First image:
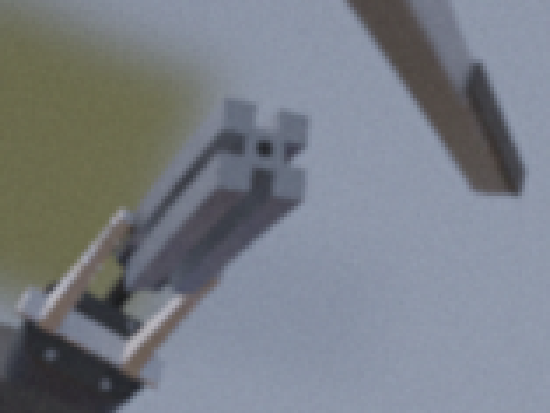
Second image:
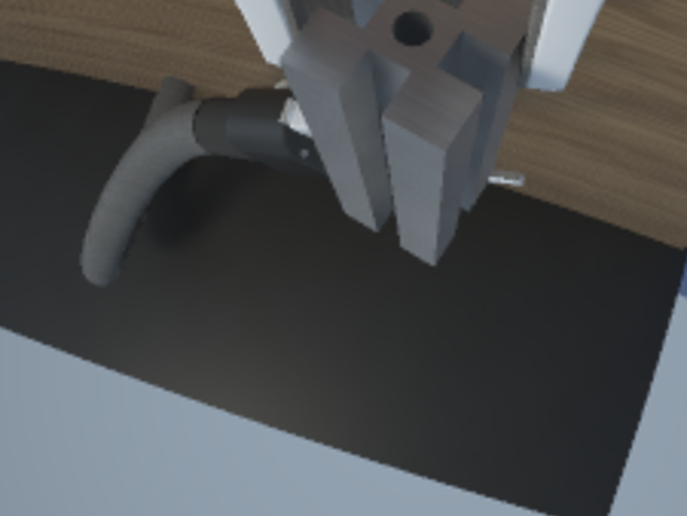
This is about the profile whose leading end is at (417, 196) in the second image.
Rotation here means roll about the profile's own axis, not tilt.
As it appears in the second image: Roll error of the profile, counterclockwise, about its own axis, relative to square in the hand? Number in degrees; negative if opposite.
-25
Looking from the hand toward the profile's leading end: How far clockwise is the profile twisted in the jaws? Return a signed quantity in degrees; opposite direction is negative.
25
